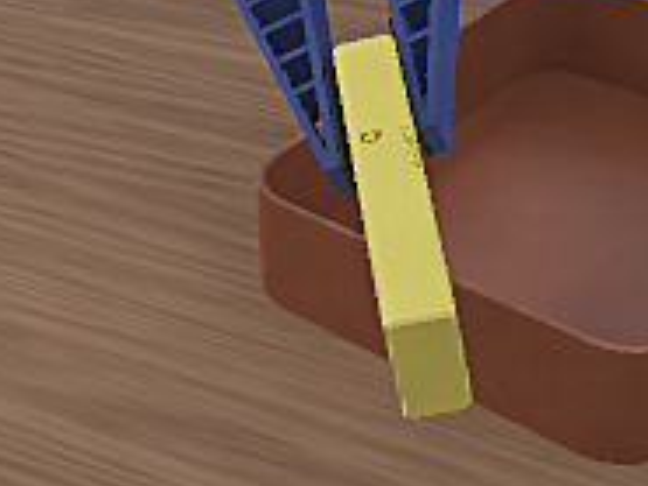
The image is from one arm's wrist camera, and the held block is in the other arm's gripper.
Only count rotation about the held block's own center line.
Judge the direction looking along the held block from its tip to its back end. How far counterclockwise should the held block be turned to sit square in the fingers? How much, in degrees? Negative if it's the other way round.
16

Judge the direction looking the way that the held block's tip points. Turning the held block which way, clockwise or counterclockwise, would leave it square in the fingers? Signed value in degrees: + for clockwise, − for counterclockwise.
16
